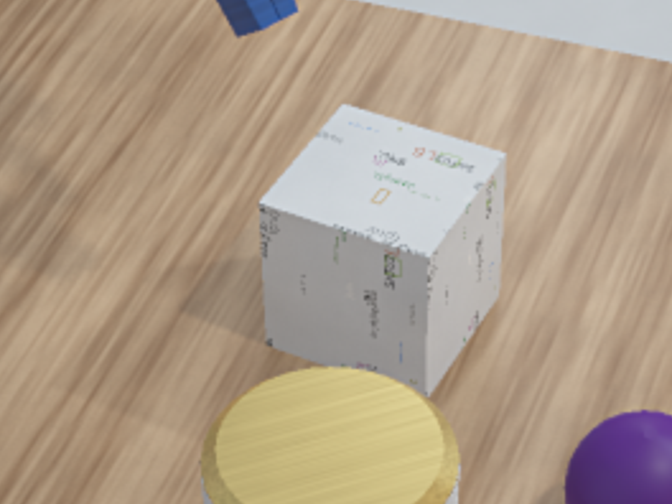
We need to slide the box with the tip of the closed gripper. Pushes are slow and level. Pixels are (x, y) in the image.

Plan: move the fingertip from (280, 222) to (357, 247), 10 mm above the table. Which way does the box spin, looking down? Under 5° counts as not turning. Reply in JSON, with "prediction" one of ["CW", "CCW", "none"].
{"prediction": "CW"}
